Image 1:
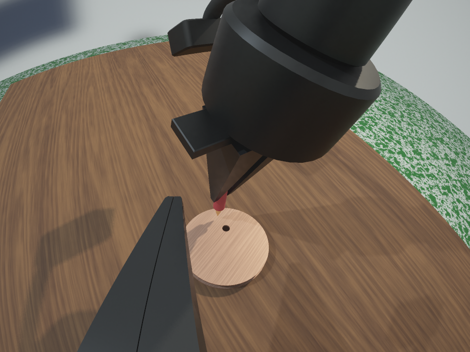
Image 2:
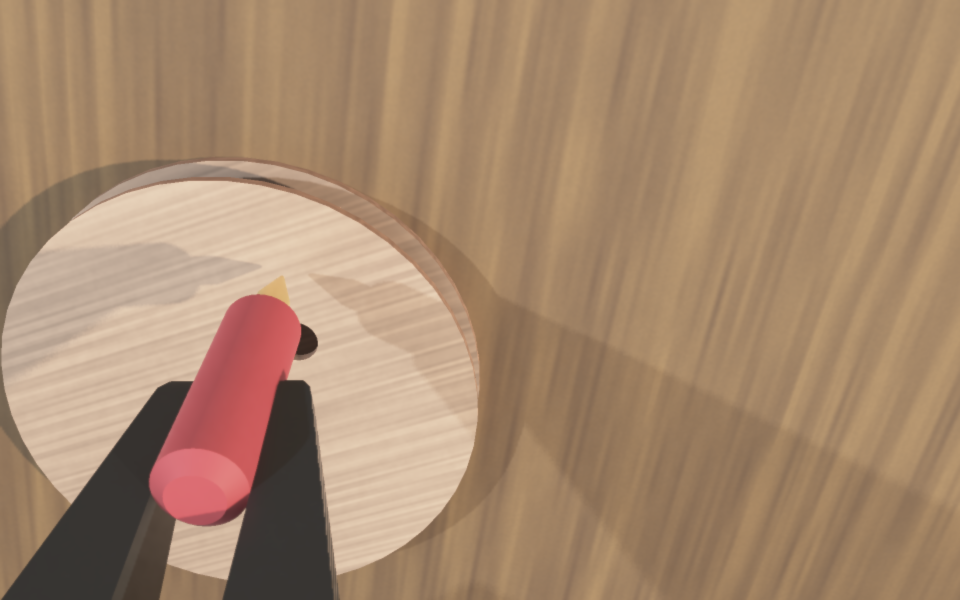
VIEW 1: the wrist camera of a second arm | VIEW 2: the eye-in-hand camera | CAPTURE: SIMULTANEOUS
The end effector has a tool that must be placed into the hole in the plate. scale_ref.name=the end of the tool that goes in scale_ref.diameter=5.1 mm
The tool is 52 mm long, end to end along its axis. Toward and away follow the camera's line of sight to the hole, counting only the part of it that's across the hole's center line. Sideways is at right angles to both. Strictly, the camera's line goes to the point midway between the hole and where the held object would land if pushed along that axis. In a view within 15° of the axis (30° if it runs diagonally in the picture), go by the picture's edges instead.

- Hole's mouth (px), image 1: x=226, y=228
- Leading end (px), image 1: x=217, y=215
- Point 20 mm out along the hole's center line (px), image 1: x=227, y=216
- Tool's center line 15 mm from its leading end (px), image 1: x=218, y=206
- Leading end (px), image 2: x=281, y=277
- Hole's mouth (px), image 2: x=296, y=341
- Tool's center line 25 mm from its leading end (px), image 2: x=247, y=365
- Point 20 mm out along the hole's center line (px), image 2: x=268, y=409
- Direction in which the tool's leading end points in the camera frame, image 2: [0.00, -0.48, 0.88]
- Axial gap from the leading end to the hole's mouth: 4.6 mm
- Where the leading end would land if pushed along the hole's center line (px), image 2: x=288, y=265
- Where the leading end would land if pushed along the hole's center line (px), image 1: x=217, y=218

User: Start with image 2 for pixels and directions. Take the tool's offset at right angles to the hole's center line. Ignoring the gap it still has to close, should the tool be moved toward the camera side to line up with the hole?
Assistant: No

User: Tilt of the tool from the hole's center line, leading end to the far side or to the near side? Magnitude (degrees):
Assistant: 1 degree to the near side

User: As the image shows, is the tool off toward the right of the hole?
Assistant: No

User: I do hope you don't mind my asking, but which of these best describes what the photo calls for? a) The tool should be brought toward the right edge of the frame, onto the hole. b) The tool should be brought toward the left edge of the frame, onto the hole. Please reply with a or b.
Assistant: a

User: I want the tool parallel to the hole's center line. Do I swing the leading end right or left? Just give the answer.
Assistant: Right

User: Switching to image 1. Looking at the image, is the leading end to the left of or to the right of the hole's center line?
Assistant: Left
